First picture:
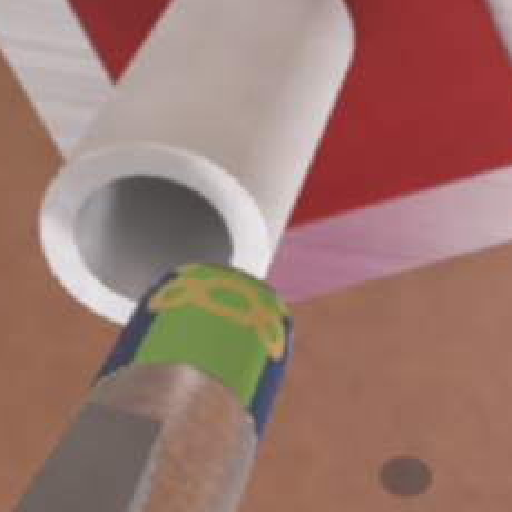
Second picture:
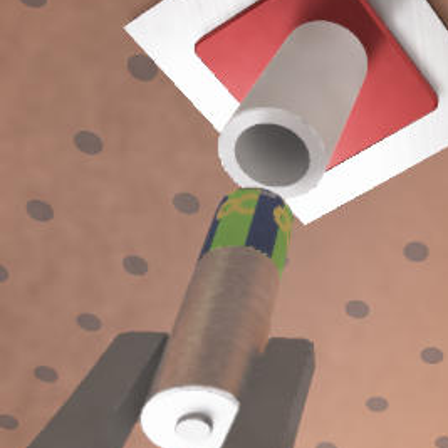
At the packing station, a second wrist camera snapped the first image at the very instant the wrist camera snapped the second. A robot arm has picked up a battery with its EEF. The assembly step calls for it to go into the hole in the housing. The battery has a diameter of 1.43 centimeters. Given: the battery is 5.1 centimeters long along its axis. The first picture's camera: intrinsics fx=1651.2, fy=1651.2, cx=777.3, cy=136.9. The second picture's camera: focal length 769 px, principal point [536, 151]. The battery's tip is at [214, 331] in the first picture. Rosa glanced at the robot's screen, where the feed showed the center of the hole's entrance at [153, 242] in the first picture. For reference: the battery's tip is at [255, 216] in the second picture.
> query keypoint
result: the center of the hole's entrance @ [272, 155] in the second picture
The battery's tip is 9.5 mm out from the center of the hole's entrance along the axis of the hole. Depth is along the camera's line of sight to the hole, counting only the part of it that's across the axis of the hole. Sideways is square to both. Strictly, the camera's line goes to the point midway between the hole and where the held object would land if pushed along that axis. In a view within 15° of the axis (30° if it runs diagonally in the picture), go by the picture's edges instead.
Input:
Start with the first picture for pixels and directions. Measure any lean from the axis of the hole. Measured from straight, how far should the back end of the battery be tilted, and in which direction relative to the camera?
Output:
7°, away from the camera
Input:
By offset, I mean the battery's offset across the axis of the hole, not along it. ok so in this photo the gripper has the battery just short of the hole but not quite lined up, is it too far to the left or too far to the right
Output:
too far to the right
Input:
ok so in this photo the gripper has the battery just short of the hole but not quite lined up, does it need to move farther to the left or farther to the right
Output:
farther to the left
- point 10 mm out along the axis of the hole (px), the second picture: [257, 182]
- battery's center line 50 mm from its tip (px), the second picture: [195, 423]
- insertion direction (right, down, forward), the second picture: [-0.02, -0.49, 0.87]
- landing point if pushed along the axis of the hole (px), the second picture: [269, 190]
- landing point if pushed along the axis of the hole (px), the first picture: [238, 274]
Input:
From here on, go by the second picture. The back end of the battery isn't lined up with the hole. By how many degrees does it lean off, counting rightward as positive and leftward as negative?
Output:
+7°
